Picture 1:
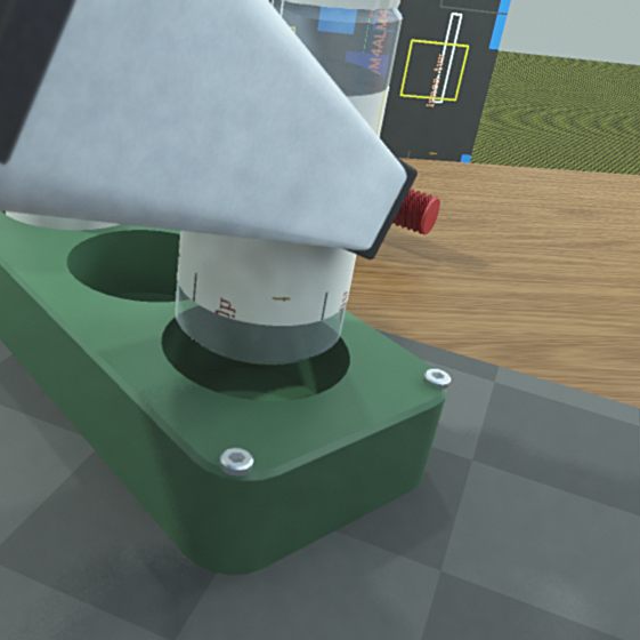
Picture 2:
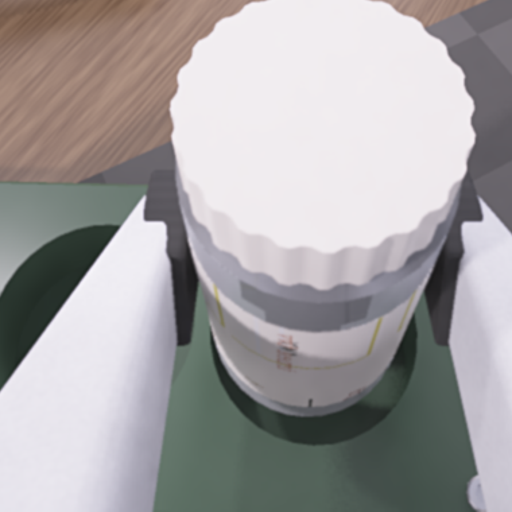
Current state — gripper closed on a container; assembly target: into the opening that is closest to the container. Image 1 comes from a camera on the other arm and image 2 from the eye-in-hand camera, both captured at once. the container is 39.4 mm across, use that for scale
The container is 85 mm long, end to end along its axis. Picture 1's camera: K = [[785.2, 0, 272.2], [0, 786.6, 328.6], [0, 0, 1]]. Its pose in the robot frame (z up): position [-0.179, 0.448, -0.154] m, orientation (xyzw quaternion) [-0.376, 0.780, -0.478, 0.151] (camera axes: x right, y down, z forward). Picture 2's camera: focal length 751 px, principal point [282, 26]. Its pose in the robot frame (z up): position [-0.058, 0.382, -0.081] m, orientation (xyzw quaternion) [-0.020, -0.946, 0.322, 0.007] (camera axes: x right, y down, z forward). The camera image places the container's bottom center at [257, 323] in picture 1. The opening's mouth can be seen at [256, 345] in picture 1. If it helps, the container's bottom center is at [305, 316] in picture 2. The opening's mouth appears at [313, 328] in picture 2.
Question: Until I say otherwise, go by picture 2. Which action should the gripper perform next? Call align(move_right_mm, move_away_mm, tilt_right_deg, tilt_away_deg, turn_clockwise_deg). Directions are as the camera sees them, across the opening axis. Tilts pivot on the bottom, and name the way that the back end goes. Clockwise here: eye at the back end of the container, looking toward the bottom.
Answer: align(2.0, -1.0, 0, 0, 0)
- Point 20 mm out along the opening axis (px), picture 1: [266, 269]
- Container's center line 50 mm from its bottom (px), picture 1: [285, 113]
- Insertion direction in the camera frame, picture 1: [-0.12, 0.86, 0.50]
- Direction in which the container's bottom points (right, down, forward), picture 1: [-0.12, 0.86, 0.50]
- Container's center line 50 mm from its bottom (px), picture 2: [313, 221]
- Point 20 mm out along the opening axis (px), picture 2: [316, 298]
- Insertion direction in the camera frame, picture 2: [0.00, 0.61, 0.79]
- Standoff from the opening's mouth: 5 mm
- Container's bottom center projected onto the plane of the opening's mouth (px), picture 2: [305, 323]
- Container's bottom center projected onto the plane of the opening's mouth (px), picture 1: [255, 340]
